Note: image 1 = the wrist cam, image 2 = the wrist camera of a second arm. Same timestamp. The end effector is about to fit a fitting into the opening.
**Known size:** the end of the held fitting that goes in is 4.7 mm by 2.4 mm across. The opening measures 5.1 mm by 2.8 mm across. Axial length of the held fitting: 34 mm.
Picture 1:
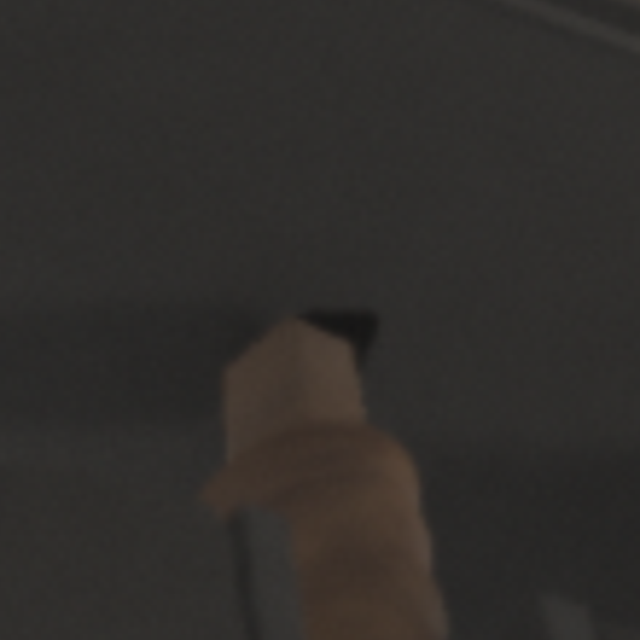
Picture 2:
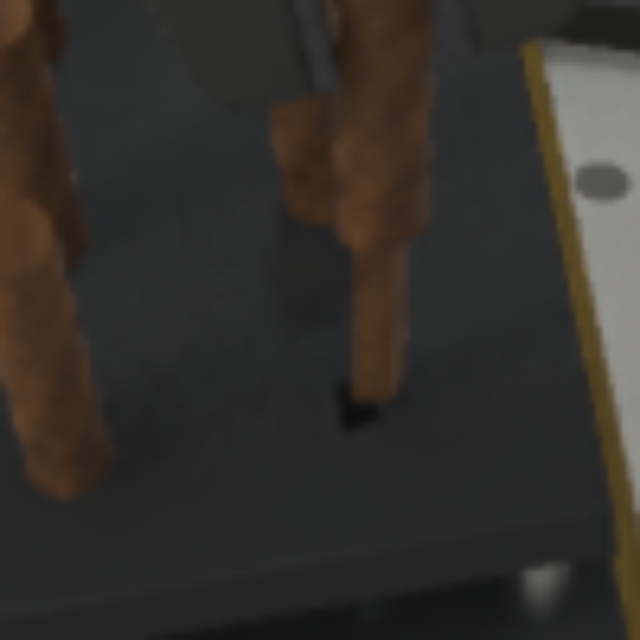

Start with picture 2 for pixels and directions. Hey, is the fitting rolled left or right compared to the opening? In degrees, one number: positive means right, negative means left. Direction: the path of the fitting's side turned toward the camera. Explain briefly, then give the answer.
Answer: Across its tip, its midline runs from x=364, y=380 to x=398, y=387
Matched to the opening, that would run from x=363, y=384 to x=398, y=382
So it's rolled about 25° left
So: -25
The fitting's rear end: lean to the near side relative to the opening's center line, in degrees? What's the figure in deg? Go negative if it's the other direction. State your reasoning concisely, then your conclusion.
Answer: Tip at x=381, y=383
20 mm back along its center line: x=383, y=137
If it were straight, that would be at x=342, y=162
The difference has a component of 19.7 px to the far side
At about 10.37 px/mm, that's 19.7 / 10.37 = 1.9 mm
Its rear end leans asin(1.9 / 20) = 5° that way, so its tip points to the near side
So: -5
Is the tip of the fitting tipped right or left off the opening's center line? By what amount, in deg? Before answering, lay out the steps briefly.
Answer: Tip at x=381, y=383
20 mm back along its center line: x=383, y=137
If it were straight, that would be at x=342, y=162
The difference has a component of 45.1 px right
At about 15.44 px/mm, that's 45.1 / 15.44 = 2.9 mm
Its rear end leans asin(2.9 / 20) = 8° that way, so its tip points left
So: 8 deg left
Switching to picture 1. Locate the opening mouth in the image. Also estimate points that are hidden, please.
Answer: x=317, y=370
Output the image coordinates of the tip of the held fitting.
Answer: x=277, y=368
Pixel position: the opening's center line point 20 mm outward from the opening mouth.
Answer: x=471, y=587
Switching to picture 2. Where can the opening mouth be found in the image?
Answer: x=357, y=403
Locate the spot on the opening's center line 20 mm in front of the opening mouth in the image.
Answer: x=317, y=184
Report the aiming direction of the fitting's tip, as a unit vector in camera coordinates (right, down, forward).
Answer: [0.02, 0.66, 0.75]
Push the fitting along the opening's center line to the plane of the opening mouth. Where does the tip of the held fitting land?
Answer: x=384, y=398
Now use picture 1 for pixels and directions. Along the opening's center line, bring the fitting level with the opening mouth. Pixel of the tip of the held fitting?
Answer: x=268, y=354
